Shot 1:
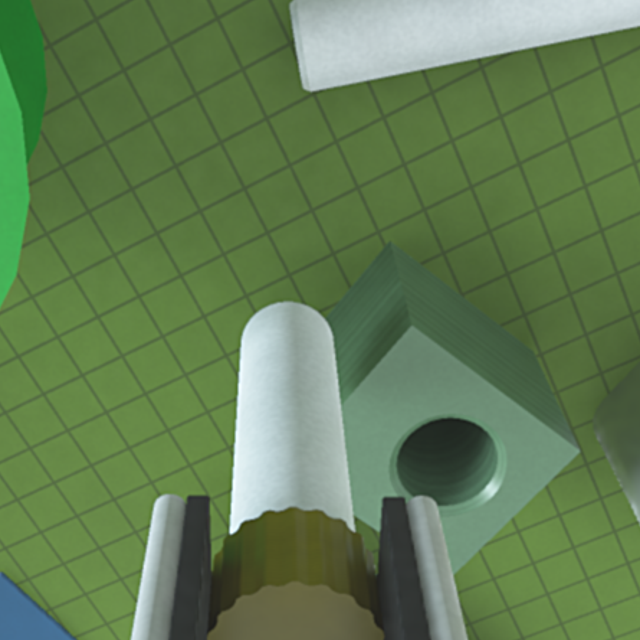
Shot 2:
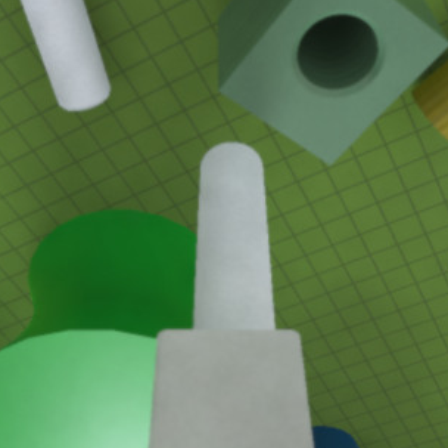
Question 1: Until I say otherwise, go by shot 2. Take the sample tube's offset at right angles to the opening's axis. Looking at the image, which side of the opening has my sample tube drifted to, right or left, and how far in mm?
Left, 24.2 mm

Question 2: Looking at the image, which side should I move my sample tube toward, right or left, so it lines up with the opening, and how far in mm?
Right, 24.2 mm

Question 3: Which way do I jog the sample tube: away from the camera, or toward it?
toward
